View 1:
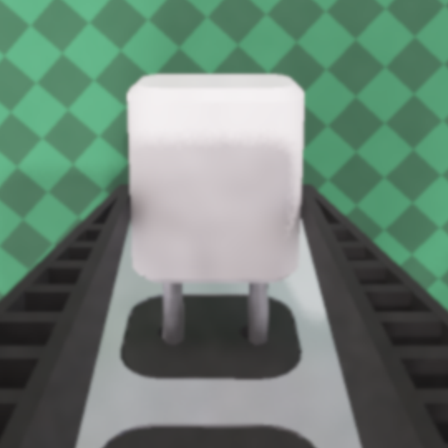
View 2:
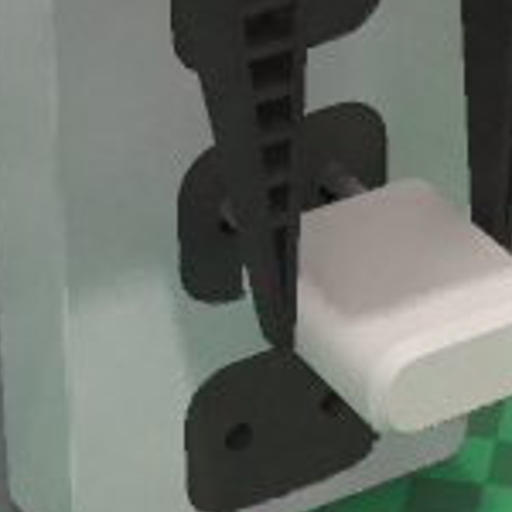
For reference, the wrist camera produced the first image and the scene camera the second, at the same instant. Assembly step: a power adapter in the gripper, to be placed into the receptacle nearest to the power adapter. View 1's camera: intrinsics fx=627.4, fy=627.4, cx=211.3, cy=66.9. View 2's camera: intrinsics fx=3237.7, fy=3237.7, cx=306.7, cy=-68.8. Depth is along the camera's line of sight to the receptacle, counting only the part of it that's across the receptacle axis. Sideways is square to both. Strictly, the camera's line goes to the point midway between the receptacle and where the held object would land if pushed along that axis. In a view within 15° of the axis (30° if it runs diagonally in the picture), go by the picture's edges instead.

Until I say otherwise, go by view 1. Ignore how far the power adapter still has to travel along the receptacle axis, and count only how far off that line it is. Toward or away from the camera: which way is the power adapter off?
Toward the camera

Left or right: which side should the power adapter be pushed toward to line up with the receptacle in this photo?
left
